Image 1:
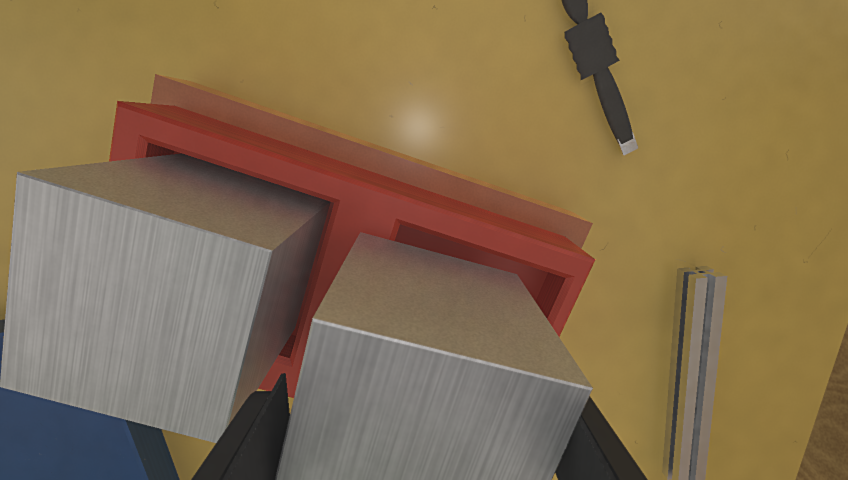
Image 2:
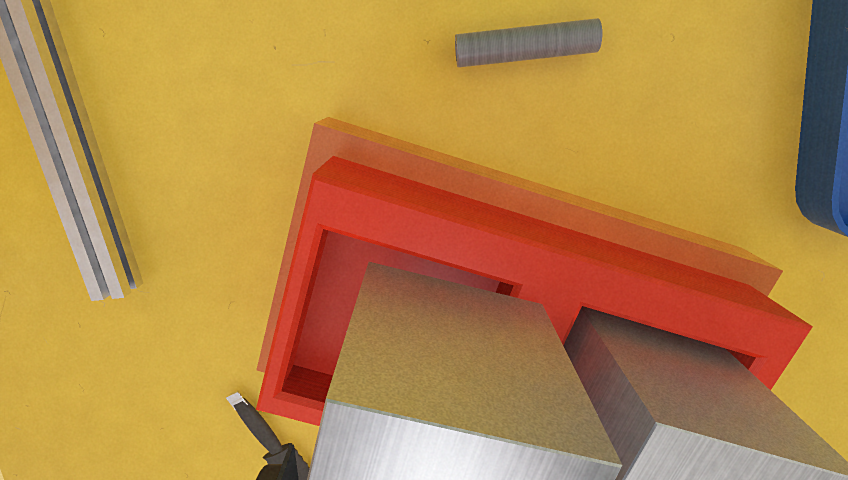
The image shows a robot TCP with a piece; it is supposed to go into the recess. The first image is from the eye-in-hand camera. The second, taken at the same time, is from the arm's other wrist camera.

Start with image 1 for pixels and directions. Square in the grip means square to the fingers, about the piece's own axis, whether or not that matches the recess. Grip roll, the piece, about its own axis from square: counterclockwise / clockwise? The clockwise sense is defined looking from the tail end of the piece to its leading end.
Clockwise

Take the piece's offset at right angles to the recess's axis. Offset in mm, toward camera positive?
5.1 mm

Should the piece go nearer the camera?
No

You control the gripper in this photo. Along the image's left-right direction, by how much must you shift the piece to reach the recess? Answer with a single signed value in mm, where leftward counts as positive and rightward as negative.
-13.5 mm

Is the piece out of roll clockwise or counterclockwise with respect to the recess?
Counterclockwise

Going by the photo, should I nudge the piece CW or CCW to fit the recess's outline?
Nudge it 2.8° CW.

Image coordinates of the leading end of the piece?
[417, 324]

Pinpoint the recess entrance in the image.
[455, 330]

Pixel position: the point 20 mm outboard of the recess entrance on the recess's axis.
[460, 359]

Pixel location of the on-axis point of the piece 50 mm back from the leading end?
[417, 417]

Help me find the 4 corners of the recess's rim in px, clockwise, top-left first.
[399, 225], [567, 279], [503, 422], [349, 378]

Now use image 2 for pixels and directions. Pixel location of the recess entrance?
[391, 344]

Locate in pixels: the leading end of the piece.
[433, 357]

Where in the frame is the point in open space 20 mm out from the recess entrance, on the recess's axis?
[386, 380]

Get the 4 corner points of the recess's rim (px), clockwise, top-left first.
[321, 230], [514, 288], [451, 440], [279, 394]

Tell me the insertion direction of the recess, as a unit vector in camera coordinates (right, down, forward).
[0.02, -0.32, 0.95]

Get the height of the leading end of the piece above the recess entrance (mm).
2.4 mm

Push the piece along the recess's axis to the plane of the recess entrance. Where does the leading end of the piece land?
[433, 353]

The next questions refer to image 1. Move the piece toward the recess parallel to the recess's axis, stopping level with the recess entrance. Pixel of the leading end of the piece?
[417, 321]

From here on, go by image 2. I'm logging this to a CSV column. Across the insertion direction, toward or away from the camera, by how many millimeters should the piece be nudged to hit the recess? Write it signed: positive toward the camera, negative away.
2.8

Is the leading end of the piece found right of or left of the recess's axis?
Right
